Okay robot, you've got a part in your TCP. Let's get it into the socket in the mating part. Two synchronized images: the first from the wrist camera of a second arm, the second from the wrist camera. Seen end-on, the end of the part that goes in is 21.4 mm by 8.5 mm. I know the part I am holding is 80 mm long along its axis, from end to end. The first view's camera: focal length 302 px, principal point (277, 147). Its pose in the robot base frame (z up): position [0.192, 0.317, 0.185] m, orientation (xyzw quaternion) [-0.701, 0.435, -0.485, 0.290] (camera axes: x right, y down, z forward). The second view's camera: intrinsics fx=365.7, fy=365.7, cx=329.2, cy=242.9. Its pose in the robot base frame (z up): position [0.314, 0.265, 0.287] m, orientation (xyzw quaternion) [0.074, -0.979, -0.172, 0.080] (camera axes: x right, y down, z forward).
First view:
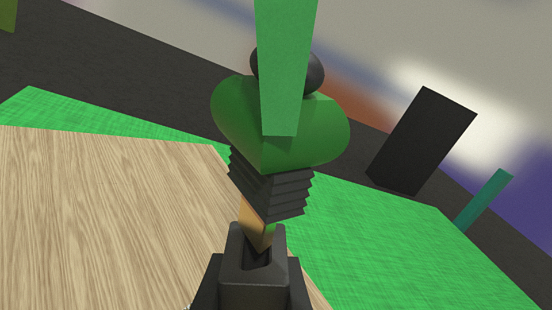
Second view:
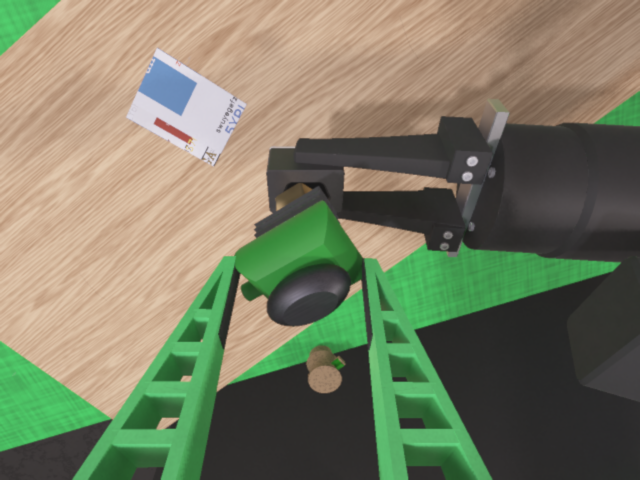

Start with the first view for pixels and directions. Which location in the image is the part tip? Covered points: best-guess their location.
(255, 235)
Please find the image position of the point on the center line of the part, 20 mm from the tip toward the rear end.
(262, 198)
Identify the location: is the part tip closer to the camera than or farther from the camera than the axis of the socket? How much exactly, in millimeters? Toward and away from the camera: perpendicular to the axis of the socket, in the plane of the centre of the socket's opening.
7 mm farther
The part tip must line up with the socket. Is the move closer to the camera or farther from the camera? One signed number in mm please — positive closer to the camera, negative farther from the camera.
7
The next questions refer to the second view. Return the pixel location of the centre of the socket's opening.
(305, 192)
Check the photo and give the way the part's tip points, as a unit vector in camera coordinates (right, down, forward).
[-0.16, -0.59, 0.79]
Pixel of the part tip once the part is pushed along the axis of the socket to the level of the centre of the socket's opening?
(292, 193)
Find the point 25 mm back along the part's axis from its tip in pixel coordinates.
(296, 221)
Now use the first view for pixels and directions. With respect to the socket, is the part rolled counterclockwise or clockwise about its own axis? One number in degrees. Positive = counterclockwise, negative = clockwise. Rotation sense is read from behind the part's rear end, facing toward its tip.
30.8
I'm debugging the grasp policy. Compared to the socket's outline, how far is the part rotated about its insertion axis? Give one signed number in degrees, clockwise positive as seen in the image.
-30.8°
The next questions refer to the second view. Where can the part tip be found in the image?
(292, 195)
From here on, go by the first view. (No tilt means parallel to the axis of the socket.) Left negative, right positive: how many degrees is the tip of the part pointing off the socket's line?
-5.1°
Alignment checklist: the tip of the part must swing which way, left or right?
right
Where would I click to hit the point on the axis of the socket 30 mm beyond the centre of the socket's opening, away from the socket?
(260, 184)
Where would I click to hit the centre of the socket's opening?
(256, 248)
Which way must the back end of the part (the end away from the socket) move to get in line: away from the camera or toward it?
Away from the camera
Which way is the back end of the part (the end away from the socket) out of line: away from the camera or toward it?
Toward it
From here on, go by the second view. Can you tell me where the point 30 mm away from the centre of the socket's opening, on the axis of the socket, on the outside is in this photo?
(306, 229)
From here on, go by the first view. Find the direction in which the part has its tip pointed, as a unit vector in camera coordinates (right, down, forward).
[-0.16, 0.89, 0.43]
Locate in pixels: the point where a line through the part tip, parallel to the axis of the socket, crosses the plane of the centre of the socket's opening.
(255, 237)
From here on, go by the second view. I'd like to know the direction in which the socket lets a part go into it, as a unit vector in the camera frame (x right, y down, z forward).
[-0.06, -0.66, 0.75]
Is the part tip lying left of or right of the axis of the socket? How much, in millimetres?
7 mm left
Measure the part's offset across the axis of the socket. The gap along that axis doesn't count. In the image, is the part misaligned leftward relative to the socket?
Yes
